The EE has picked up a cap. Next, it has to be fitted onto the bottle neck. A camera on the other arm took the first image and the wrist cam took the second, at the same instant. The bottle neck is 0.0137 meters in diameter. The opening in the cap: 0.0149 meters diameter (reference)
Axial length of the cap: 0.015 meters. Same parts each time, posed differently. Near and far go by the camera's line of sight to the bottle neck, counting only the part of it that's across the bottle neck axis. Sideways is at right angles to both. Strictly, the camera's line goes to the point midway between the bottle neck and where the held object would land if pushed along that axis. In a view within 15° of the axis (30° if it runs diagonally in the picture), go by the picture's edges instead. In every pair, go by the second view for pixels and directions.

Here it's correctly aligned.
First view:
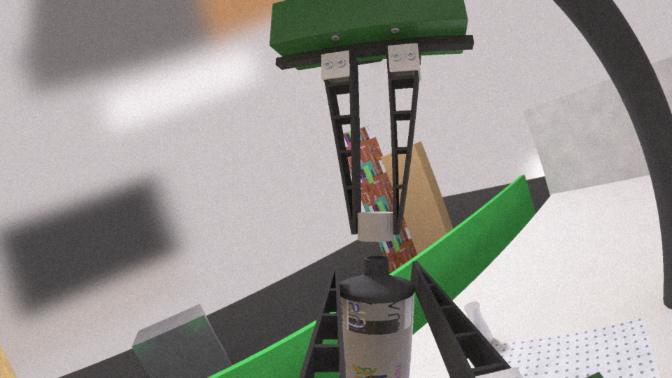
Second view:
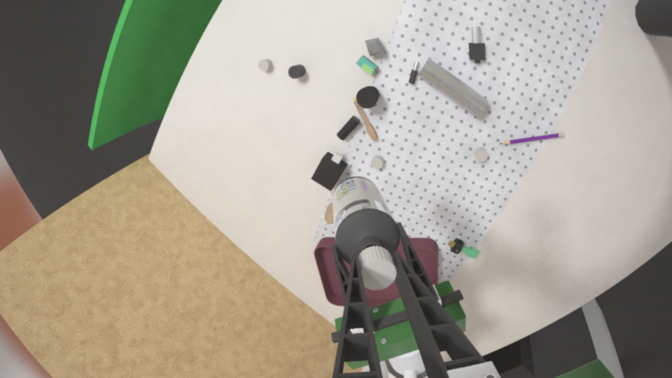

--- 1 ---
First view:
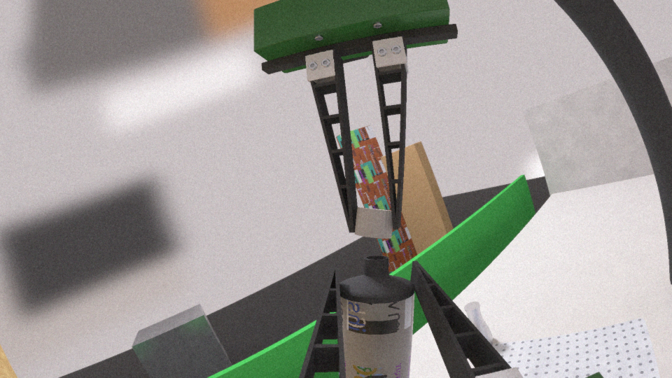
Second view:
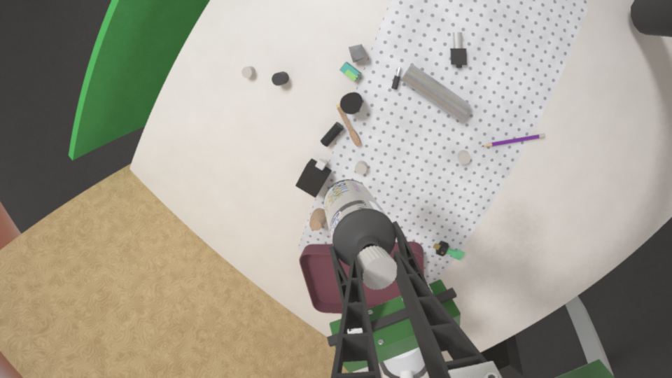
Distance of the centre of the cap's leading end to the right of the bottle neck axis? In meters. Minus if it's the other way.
-0.0018
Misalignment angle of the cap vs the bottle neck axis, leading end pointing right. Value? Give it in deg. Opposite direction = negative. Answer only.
-7
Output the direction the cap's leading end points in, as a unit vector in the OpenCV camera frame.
[-0.22, -0.23, 0.95]

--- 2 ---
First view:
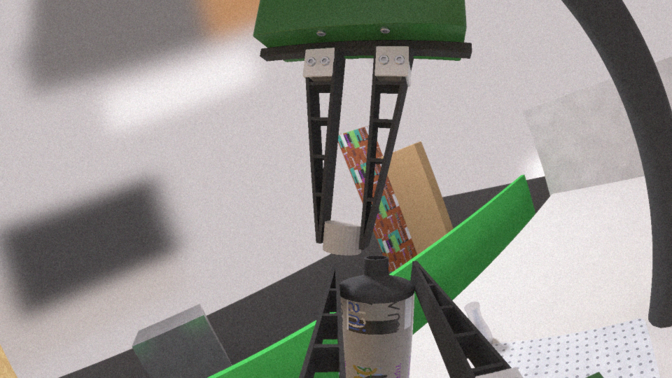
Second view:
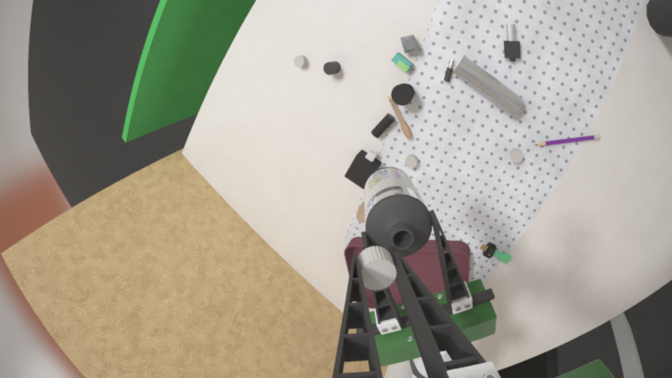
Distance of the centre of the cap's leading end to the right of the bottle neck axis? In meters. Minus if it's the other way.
-0.0183
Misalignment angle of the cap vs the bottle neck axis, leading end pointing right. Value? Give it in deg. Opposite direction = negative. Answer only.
-6
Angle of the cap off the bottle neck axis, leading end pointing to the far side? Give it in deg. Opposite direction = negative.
-2
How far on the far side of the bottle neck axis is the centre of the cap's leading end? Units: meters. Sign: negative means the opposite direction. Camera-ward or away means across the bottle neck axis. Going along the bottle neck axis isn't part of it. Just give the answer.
+0.0083
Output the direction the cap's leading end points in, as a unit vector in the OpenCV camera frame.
[-0.04, -0.30, 0.95]

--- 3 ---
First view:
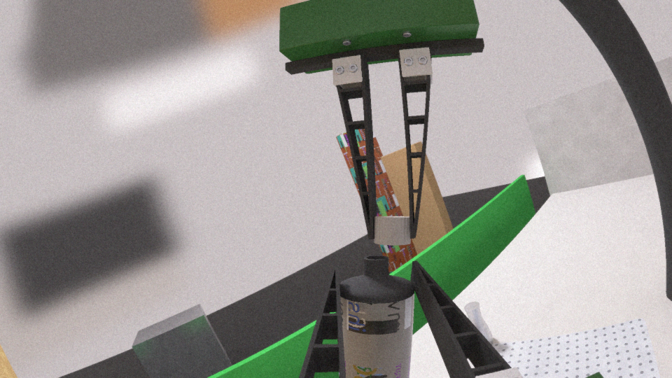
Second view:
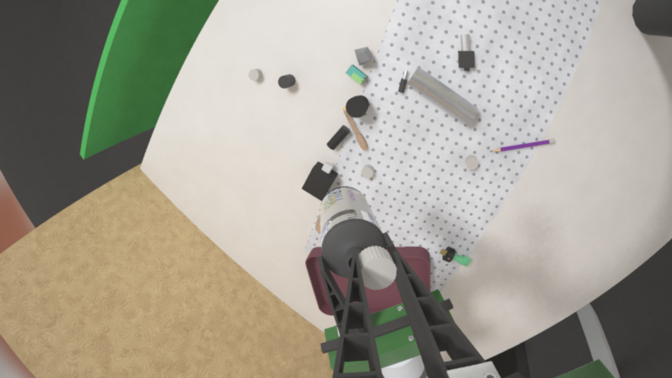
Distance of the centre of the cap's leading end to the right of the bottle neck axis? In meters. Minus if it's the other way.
+0.0093
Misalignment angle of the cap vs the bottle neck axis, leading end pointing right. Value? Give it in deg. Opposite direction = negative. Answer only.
-2
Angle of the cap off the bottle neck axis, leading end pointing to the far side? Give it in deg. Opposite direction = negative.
+1
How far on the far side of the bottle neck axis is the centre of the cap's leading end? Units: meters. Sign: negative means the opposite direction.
-0.0023
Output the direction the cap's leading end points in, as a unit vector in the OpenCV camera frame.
[-0.08, -0.25, 0.97]

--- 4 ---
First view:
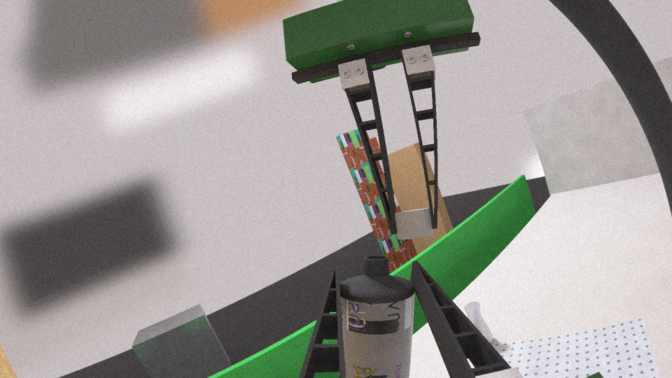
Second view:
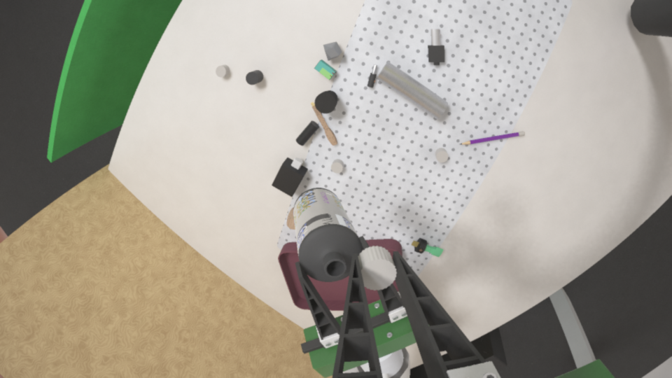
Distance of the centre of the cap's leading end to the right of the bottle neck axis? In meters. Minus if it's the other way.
+0.0229
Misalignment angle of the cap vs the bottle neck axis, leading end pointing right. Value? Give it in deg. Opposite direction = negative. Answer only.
+7
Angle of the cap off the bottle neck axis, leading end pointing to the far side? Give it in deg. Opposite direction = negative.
+3
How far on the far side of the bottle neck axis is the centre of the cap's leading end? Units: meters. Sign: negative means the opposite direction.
-0.0016
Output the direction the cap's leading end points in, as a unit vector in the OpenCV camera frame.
[-0.04, -0.30, 0.95]

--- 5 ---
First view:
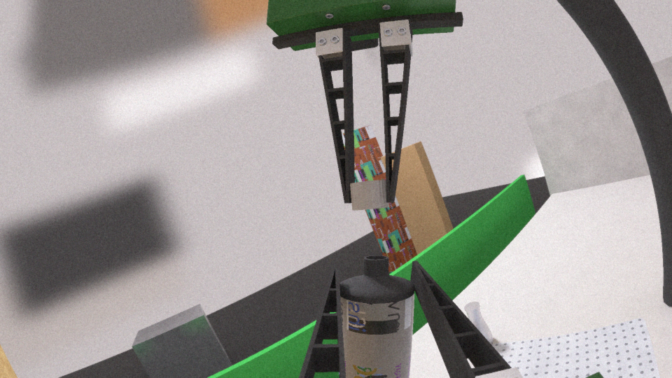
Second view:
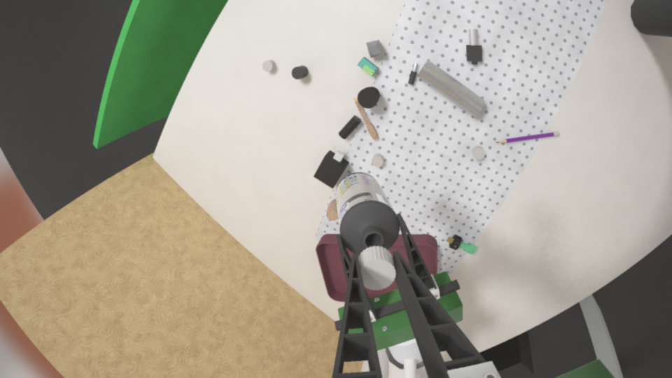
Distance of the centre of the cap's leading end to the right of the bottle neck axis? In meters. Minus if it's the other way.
-0.0028
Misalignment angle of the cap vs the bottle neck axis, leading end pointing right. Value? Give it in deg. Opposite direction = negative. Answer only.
+4
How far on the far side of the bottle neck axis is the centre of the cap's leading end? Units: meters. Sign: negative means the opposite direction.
-0.0016
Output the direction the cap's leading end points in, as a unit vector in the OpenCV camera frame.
[0.04, -0.31, 0.95]
